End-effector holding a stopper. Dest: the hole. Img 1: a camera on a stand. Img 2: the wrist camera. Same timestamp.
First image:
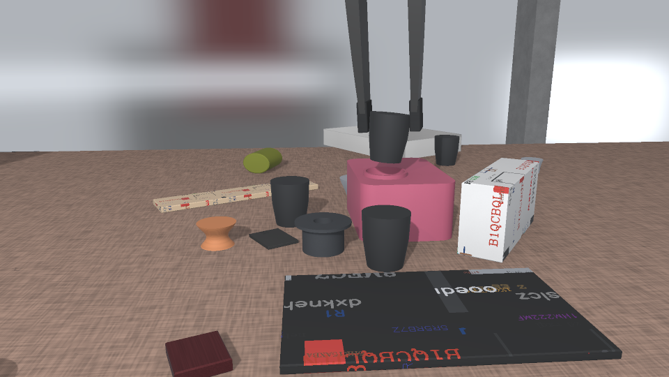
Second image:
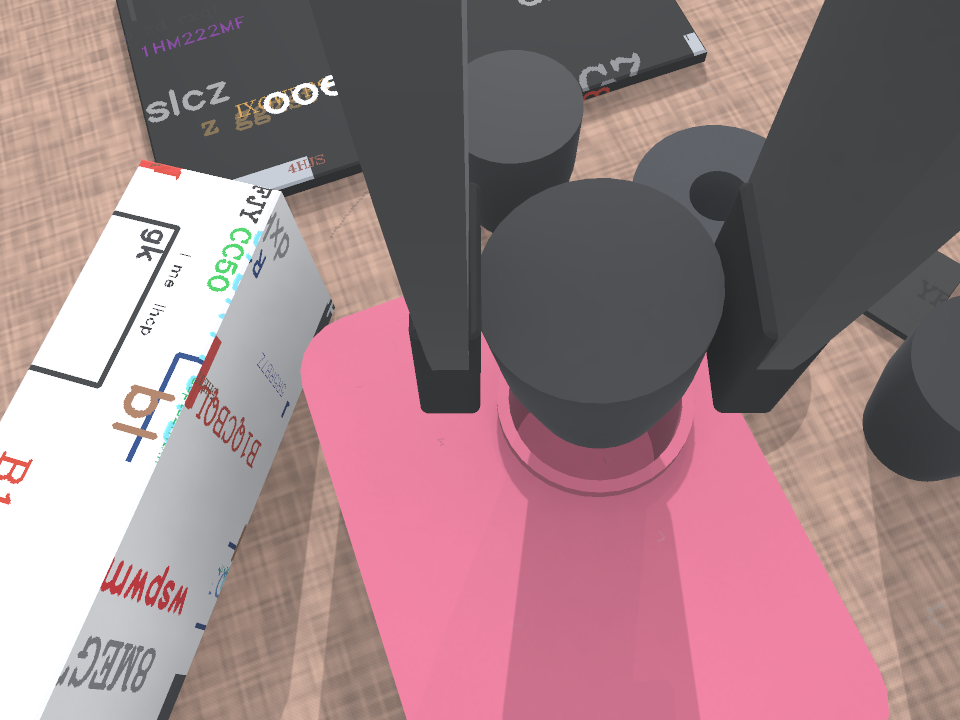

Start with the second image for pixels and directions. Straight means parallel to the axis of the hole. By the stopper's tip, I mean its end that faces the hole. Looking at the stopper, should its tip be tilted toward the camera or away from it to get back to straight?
toward
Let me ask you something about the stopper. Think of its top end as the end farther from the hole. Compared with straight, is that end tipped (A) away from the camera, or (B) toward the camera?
B
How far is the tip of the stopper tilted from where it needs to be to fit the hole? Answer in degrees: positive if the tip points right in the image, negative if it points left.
+4°
